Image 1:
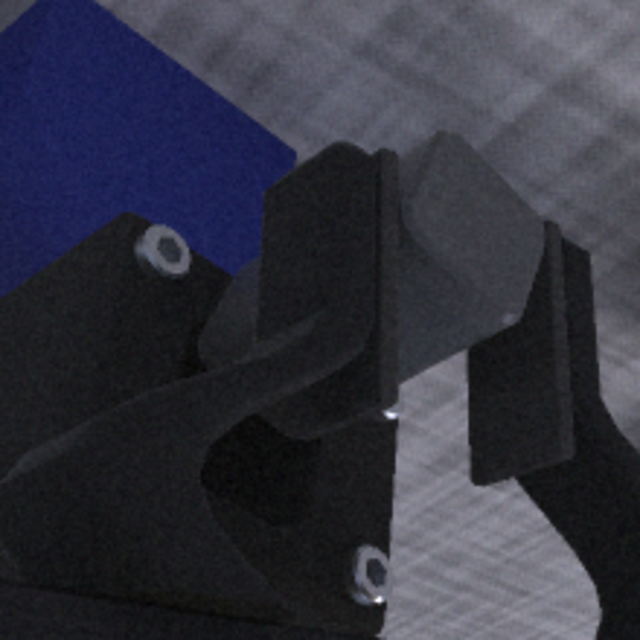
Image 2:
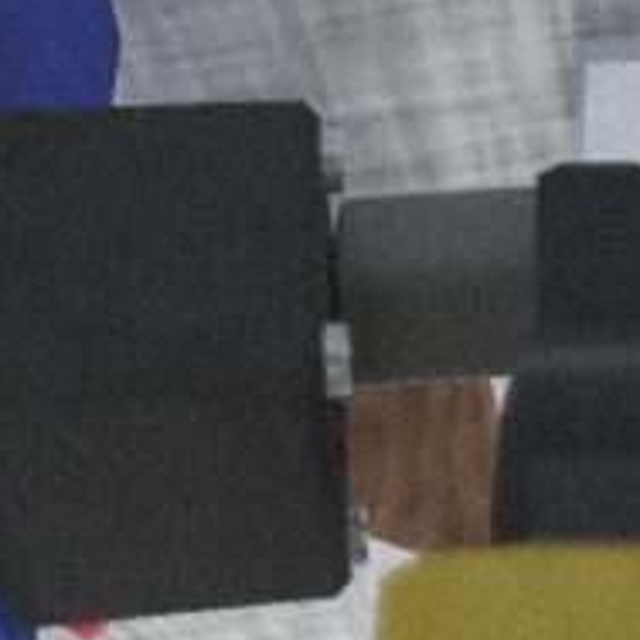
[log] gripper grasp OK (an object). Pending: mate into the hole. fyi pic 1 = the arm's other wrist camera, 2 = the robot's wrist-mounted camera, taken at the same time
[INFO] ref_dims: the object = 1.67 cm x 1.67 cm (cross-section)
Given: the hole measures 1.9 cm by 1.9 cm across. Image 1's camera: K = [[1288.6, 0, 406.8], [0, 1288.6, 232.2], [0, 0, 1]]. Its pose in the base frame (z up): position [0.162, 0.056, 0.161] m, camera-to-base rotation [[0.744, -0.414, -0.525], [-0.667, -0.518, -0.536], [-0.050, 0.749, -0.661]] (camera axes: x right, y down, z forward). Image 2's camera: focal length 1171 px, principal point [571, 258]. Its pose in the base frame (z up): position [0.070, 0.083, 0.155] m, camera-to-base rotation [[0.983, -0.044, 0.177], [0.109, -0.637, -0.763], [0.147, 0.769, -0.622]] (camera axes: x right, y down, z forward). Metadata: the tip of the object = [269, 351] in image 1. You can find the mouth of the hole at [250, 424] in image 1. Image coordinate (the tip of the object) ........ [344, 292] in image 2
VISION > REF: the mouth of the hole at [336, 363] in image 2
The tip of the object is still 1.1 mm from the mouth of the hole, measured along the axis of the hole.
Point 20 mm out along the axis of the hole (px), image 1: [382, 356]
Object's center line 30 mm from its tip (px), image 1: [450, 240]
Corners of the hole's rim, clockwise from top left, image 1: [197, 314], [321, 390], [304, 536], [167, 463]
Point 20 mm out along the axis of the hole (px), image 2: [527, 349]
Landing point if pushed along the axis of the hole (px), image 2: [334, 293]
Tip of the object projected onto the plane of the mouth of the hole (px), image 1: [263, 355]

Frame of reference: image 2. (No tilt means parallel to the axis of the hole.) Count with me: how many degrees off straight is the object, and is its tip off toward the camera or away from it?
6 degrees, away from the camera.

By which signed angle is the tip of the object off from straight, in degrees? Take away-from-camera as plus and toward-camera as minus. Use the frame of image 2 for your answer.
+6°

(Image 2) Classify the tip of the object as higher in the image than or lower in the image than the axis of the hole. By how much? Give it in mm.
Higher, 7.4 mm

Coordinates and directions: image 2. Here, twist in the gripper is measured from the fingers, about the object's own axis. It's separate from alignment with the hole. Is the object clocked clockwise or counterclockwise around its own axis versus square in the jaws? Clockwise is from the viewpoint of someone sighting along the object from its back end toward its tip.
Clockwise

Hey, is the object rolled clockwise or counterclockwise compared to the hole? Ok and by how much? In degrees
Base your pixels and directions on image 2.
Clockwise, 16°

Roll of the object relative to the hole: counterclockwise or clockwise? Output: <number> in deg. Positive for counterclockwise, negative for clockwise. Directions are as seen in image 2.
-16

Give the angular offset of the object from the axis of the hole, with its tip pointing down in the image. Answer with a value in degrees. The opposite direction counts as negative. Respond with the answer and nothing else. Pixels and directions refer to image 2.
0

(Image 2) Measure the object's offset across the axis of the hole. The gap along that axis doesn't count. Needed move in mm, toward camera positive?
5.8 mm

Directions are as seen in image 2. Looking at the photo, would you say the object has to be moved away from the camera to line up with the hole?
No

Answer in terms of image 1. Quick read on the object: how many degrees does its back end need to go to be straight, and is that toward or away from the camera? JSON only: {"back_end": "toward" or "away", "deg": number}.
{"back_end": "away", "deg": 5}

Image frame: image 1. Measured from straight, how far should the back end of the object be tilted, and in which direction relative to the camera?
5°, away from the camera
